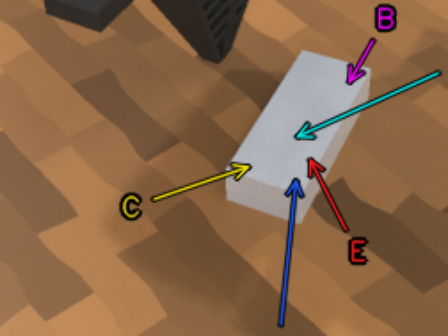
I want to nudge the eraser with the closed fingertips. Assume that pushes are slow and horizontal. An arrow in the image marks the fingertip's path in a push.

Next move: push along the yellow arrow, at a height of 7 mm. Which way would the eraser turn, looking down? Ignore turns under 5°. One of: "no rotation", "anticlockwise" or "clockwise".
anticlockwise
